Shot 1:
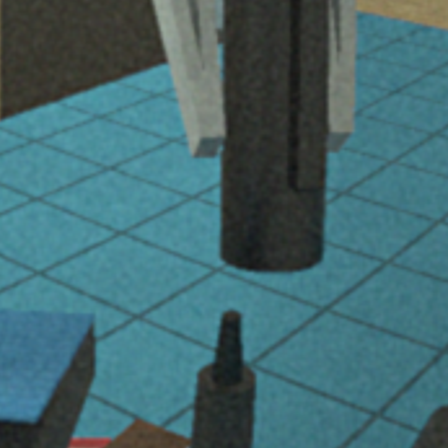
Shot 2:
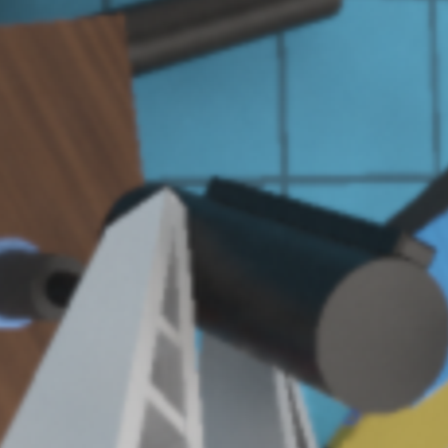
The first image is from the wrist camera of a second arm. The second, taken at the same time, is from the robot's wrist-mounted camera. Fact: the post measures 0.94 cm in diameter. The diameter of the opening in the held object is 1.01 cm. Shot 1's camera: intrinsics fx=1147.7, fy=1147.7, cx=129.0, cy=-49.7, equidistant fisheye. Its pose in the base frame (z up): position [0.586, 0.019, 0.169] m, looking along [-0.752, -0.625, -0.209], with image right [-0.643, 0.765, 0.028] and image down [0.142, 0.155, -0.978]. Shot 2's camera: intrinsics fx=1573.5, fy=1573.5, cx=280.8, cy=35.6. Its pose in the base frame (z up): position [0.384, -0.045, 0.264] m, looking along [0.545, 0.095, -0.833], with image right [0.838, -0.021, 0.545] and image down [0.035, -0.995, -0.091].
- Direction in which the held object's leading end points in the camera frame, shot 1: [0.00, 1.00, 0.04]
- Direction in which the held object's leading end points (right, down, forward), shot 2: [-0.44, -0.04, 0.90]
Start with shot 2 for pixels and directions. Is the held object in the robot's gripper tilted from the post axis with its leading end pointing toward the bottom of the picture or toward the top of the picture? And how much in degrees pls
Up, 8.2 degrees
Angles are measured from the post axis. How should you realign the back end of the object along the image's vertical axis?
Tilt it up
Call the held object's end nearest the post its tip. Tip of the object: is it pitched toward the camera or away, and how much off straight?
Away, 5.9°
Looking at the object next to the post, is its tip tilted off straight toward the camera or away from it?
Its tip is tilted off away from the camera.
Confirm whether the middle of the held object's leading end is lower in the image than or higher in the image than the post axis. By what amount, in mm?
Higher, 6.6 mm
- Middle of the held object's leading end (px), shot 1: (271, 258)
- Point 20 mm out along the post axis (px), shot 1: (241, 182)
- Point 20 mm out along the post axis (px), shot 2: (177, 300)
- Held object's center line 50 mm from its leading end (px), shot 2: (360, 326)
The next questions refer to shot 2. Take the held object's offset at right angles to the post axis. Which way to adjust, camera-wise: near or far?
Near.
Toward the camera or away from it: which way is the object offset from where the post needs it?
Away
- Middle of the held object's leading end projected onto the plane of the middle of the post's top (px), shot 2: (107, 238)
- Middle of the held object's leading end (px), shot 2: (152, 240)
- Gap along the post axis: 11.6 mm
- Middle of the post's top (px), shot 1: (231, 314)
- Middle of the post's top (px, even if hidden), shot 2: (97, 292)
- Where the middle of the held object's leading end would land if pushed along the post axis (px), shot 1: (264, 334)
